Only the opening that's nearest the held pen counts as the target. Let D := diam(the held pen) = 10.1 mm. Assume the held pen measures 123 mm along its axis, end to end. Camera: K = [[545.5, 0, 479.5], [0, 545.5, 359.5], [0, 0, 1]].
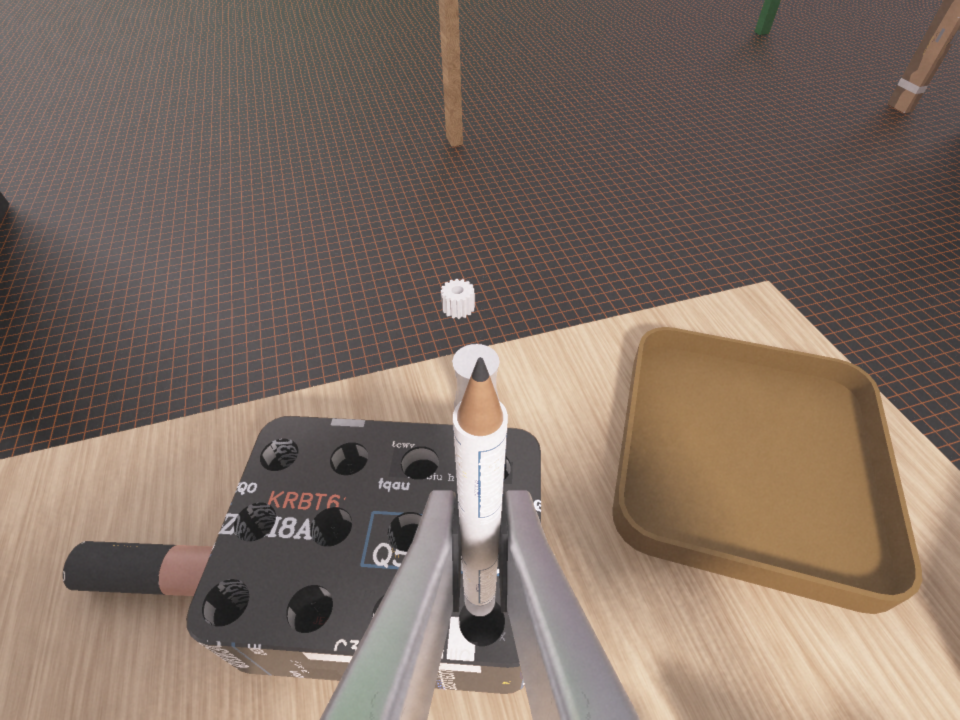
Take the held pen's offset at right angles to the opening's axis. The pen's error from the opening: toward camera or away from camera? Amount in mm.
Away from camera, 0.7 mm.
